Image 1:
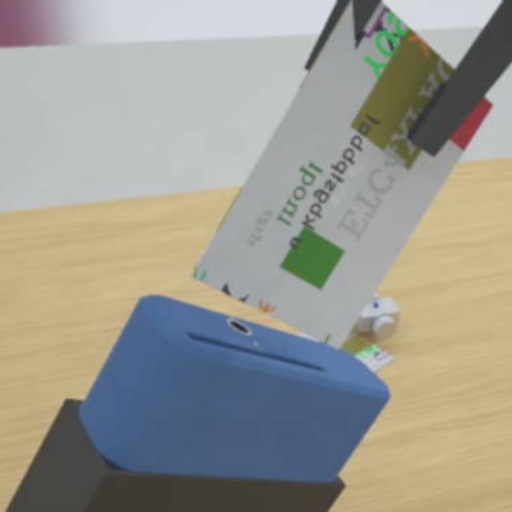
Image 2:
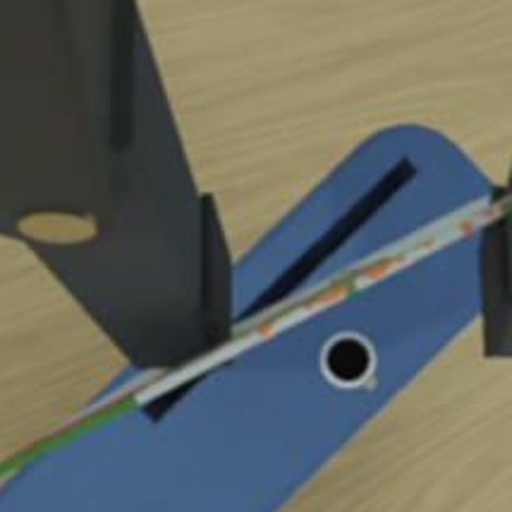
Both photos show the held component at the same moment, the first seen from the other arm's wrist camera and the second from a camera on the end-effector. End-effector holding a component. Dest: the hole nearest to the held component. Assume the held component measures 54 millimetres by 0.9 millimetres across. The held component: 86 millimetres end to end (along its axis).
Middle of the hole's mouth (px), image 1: (263, 353)
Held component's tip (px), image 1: (269, 315)
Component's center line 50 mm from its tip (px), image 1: (361, 165)
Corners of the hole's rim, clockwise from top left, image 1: (186, 331), (321, 366), (327, 371), (191, 338)
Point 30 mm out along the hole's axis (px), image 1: (316, 267)
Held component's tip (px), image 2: (308, 291)
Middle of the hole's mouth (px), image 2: (280, 289)
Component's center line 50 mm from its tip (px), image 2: (302, 302)
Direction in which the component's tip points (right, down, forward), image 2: [-0.06, -0.10, 0.99]
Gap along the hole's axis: 11 mm
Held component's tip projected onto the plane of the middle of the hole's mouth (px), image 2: (308, 295)
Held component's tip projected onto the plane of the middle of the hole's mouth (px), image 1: (251, 345)
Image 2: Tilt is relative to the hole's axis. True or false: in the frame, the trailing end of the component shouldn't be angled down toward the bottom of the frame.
True
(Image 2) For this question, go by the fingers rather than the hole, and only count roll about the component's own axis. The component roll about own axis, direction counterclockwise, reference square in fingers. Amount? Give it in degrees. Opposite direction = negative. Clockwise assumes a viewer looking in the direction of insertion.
25.6
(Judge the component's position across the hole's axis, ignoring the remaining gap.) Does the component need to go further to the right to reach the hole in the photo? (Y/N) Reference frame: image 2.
N
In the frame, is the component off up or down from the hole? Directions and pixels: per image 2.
down
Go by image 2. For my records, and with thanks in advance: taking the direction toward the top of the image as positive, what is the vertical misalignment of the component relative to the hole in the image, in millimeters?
-1 mm
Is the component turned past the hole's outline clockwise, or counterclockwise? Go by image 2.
clockwise
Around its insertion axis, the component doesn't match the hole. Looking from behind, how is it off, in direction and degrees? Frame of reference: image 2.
Clockwise by 16.3°
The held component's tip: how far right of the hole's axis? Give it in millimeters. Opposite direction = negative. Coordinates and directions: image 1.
-4
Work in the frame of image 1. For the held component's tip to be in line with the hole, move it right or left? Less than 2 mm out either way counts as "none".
Right
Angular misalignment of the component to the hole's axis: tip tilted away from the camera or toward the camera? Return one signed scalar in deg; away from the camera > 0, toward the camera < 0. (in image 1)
-5.2
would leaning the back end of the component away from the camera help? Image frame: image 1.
no
